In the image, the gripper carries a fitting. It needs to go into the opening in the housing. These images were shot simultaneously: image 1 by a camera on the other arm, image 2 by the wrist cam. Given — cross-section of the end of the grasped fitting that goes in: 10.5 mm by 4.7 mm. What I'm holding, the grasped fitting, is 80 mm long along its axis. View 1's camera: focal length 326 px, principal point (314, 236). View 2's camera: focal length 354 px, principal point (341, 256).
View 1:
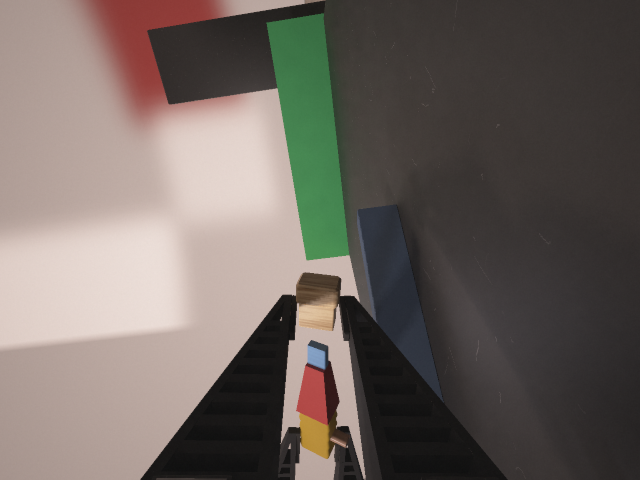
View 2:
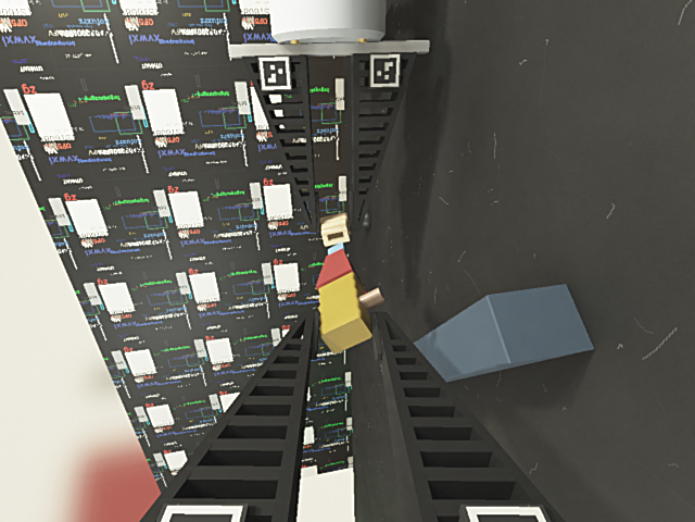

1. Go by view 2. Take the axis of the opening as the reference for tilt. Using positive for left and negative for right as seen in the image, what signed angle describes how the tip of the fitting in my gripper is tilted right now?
2°
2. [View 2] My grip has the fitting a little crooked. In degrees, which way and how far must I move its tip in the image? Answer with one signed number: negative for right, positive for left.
-2°
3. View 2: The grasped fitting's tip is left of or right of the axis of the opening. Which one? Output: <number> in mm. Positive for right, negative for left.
+0.6
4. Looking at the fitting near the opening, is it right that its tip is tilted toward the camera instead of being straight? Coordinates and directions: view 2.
Yes
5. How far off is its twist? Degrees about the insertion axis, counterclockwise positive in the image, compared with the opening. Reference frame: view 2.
+16
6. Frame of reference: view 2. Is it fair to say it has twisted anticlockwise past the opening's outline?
Yes
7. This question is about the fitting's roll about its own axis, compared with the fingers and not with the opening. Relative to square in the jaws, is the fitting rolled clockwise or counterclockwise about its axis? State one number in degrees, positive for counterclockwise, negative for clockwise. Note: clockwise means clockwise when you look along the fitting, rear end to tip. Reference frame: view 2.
+30
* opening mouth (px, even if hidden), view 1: (317, 322)
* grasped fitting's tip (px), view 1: (317, 345)
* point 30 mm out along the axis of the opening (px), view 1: (316, 368)
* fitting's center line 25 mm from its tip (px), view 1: (318, 380)
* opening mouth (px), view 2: (335, 236)
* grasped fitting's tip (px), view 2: (336, 248)
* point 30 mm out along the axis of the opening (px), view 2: (336, 256)
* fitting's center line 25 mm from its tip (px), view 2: (339, 268)
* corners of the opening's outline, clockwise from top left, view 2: (326, 234), (342, 231), (344, 238), (328, 241)
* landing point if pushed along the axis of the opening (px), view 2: (336, 238)
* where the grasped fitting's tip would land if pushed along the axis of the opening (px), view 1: (318, 320)
